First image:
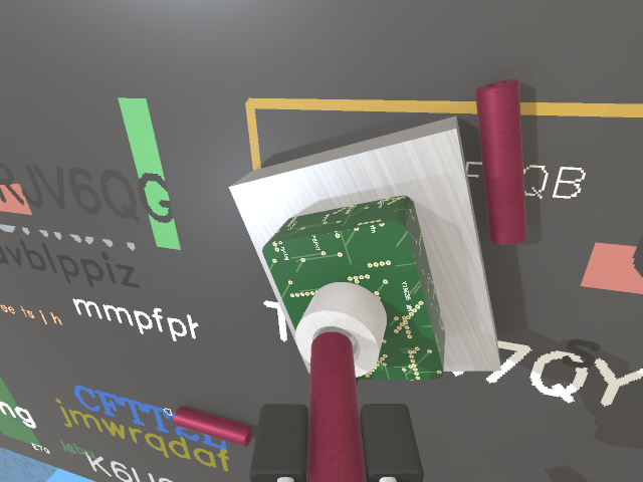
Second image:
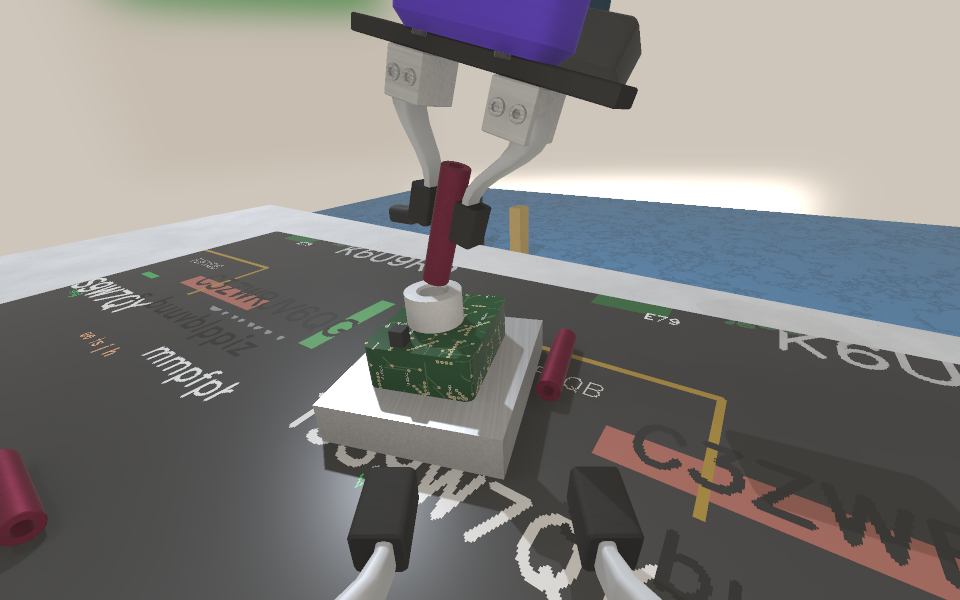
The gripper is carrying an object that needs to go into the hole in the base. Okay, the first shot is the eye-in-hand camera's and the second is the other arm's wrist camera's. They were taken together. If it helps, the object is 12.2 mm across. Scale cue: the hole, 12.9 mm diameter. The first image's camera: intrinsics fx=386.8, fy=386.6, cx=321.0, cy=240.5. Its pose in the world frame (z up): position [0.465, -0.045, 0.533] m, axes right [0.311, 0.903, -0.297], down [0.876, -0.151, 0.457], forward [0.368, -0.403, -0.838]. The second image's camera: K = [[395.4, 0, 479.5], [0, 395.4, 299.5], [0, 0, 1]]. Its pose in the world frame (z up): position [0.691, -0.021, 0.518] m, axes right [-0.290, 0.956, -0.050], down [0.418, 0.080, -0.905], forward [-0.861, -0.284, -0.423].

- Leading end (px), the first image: (331, 348)
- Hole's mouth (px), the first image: (335, 345)
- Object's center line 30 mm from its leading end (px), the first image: (334, 440)
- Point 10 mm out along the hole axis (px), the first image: (326, 369)
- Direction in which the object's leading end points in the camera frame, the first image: [0.00, -0.45, 0.89]
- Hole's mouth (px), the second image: (432, 289)
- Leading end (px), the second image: (435, 278)
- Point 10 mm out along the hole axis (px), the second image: (430, 269)
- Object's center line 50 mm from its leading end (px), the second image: (455, 171)
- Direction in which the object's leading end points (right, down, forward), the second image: [-0.21, 0.81, 0.54]
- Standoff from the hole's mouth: 4.3 mm
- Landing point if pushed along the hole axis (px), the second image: (436, 287)
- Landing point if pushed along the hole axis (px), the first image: (335, 338)
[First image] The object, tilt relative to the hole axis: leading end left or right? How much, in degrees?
Left, 16°
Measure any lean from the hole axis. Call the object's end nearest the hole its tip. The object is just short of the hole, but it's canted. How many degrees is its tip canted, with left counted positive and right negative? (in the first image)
+16°
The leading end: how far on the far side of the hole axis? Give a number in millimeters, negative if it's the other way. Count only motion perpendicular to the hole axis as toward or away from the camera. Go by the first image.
-2.9
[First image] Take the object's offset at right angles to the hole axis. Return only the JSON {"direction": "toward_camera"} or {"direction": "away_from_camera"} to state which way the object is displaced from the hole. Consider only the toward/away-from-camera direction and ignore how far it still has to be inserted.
{"direction": "toward_camera"}
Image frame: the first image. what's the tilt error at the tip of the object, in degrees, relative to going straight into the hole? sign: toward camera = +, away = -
-7°
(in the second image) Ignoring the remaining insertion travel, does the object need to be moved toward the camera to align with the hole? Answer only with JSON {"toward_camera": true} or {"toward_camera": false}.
{"toward_camera": true}
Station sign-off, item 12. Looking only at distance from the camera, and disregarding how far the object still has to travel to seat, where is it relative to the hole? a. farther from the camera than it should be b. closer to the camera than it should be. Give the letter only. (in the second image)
a
